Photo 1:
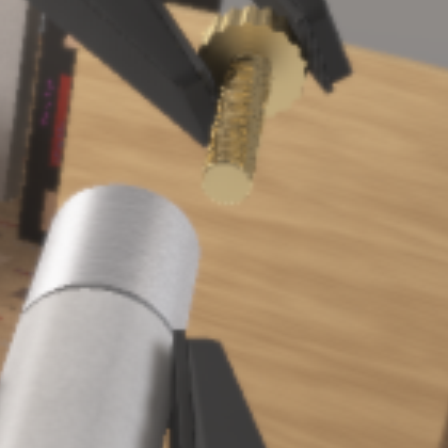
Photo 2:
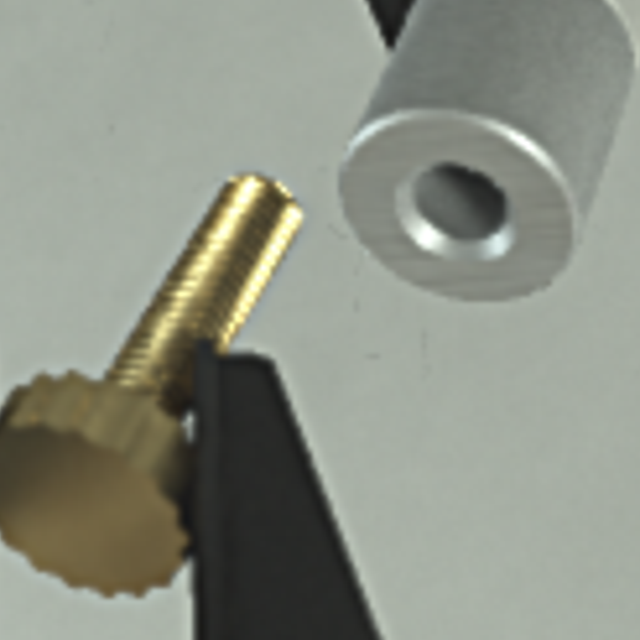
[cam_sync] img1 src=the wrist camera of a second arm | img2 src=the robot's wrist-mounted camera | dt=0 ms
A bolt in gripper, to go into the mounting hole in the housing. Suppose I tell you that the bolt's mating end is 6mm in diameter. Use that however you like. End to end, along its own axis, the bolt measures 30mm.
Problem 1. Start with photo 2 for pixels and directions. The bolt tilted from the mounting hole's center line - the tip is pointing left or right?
Right
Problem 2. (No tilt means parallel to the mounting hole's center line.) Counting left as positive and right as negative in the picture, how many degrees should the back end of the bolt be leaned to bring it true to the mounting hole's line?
-3°
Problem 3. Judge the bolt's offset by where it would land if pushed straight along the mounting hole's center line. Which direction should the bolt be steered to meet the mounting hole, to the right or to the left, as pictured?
It should be steered to the right.
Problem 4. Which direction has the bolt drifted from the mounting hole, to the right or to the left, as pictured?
It has drifted to the left.
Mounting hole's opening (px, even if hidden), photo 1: [124, 246]
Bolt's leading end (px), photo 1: [225, 184]
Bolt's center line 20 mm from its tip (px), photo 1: [245, 93]
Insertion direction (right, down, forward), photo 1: [-0.22, 0.62, -0.75]
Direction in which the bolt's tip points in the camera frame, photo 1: [-0.25, 0.66, -0.71]
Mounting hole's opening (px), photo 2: [456, 212]
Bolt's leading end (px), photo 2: [261, 206]
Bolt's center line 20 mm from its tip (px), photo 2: [143, 401]
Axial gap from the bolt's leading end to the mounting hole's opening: 5.5 mm
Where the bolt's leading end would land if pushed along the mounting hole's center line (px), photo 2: [286, 155]
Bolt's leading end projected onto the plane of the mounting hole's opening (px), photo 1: [221, 211]
